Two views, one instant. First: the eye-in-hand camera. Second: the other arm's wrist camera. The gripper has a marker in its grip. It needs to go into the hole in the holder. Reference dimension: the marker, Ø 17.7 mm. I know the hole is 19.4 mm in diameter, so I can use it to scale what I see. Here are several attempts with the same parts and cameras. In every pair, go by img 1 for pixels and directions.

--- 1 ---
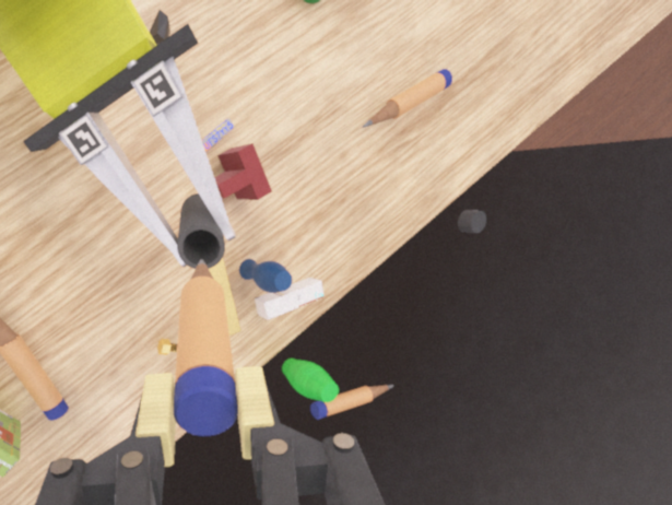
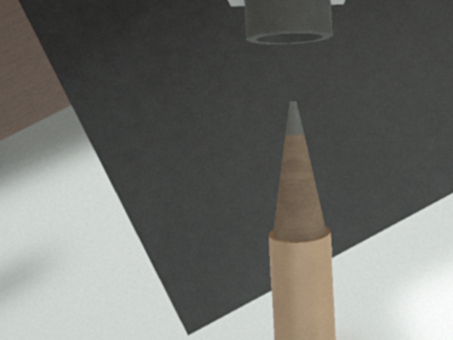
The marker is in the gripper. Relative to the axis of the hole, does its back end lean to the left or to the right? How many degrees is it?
0 degrees
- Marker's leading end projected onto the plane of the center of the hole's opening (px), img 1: (201, 247)
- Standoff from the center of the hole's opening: 18.2 mm

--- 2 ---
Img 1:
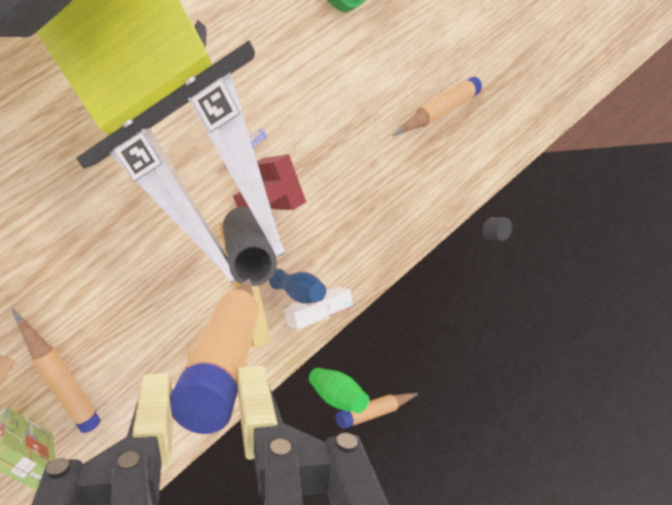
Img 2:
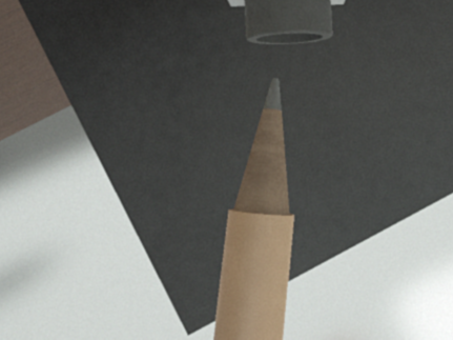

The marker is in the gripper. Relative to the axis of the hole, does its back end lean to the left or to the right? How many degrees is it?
Left, 11 degrees
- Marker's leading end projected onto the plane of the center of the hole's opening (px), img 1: (246, 271)
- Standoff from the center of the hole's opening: 11.4 mm

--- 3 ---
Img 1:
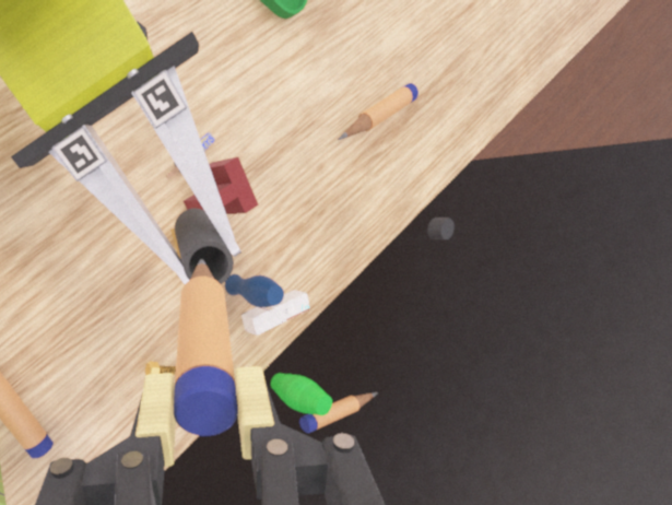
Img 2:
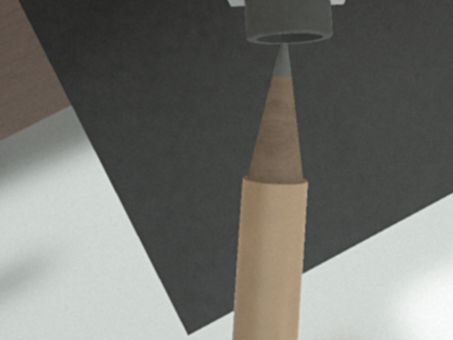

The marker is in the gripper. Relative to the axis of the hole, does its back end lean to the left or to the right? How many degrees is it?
Left, 7 degrees
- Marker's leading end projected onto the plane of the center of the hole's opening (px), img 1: (201, 259)
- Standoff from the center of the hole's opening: 1.8 mm

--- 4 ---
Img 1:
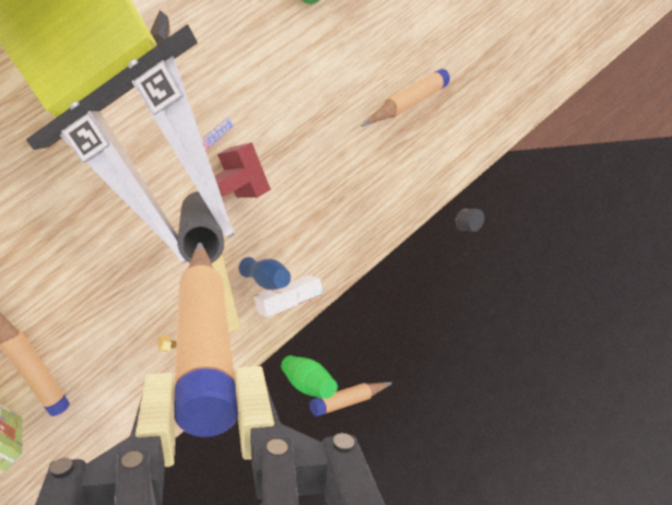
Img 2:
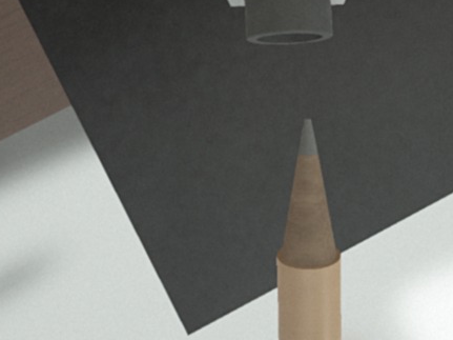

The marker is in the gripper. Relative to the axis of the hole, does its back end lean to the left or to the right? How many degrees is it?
0 degrees
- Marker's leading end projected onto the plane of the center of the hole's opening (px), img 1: (199, 229)
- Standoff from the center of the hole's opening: 23.2 mm

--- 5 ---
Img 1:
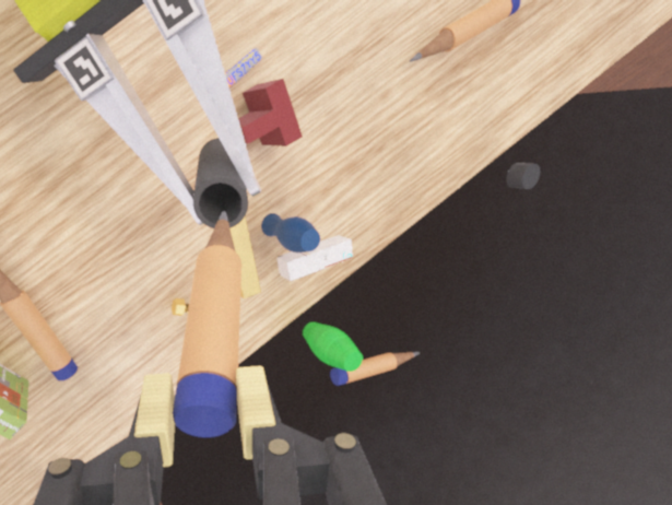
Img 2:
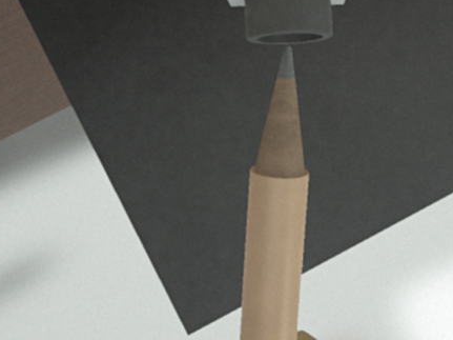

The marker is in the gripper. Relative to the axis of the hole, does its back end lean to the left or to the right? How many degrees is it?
Left, 3 degrees
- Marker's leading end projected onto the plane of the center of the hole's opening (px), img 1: (223, 211)
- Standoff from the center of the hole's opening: 1.7 mm
